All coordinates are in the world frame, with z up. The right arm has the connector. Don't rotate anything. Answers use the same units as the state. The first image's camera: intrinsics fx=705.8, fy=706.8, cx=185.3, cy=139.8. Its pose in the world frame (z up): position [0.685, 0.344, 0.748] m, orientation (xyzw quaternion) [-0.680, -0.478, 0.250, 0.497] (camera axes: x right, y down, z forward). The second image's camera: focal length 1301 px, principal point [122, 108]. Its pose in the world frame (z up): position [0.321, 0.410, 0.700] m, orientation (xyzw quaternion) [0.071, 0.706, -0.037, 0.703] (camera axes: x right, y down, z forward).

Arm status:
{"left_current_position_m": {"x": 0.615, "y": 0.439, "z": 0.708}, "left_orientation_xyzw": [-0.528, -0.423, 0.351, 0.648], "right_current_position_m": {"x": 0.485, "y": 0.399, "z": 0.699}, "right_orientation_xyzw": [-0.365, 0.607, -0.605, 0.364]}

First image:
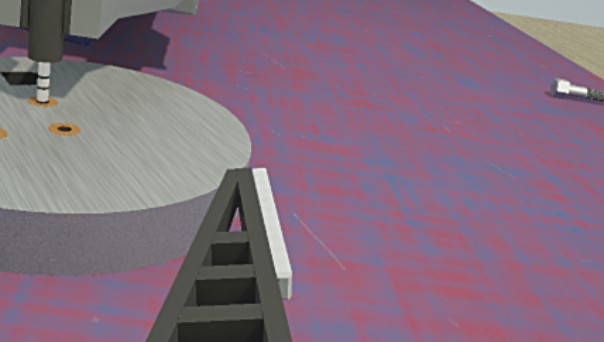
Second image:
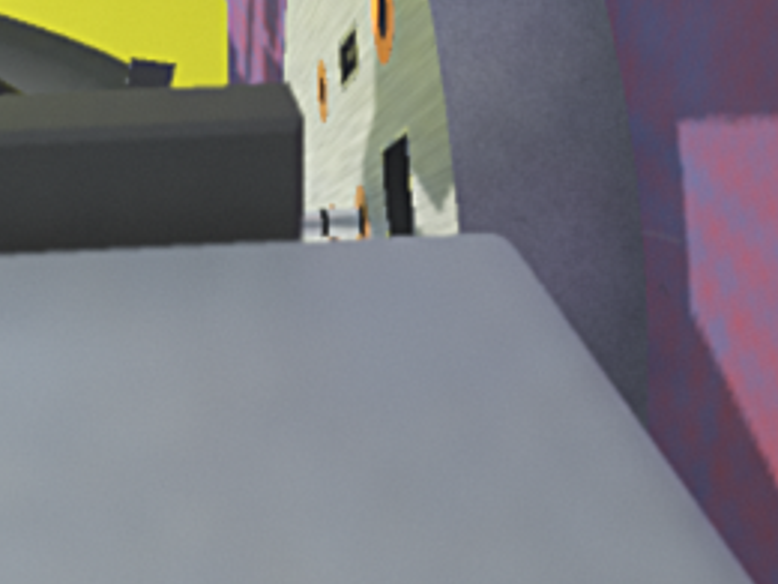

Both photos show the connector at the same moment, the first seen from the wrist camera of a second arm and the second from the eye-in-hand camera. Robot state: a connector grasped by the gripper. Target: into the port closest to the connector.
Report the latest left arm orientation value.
[-0.528, -0.423, 0.351, 0.648]
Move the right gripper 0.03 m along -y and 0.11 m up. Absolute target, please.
{"x": 0.485, "y": 0.369, "z": 0.809}
